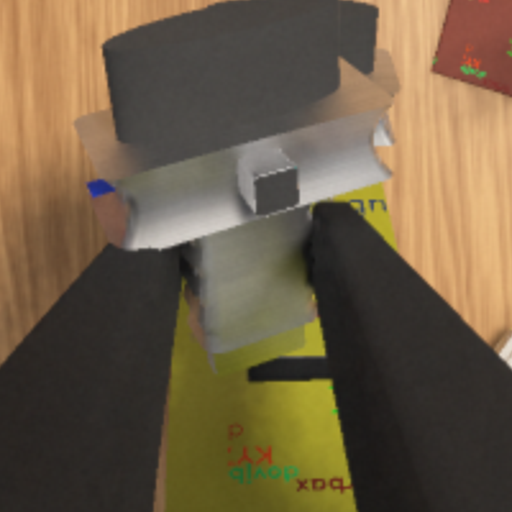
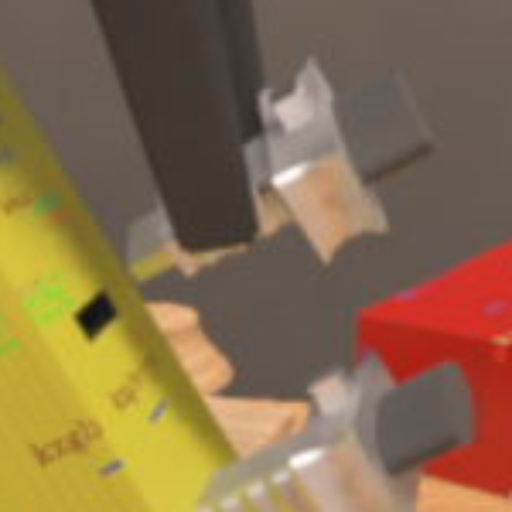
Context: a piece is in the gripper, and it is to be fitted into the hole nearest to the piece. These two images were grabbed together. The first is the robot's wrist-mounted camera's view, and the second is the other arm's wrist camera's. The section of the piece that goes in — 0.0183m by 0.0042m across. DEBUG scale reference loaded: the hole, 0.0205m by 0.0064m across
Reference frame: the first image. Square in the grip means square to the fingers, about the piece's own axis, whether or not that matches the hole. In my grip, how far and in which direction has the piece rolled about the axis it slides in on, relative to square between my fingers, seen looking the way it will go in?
22° counterclockwise

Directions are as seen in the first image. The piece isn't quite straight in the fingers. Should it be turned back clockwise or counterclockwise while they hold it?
It should be turned back clockwise, 22 degrees.

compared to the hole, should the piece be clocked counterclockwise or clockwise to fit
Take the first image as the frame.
clockwise

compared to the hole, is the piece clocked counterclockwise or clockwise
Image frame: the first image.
counterclockwise

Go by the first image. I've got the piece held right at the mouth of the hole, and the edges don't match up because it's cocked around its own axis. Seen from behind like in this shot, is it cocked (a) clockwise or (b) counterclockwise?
b

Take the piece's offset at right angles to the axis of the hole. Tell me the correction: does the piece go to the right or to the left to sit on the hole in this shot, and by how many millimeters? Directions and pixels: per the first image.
To the right, 8 millimeters

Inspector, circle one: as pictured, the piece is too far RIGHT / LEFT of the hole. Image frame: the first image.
Left

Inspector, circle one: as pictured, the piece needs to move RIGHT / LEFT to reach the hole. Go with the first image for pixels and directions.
Right

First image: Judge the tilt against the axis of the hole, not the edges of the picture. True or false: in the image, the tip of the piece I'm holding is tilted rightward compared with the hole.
True

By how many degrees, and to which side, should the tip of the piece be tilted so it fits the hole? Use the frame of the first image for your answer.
4° to the left

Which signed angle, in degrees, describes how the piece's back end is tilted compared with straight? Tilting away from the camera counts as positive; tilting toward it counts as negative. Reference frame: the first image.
+3°

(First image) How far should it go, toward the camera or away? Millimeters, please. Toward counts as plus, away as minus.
-7 mm

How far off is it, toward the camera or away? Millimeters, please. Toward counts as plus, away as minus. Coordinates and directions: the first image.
+7 mm
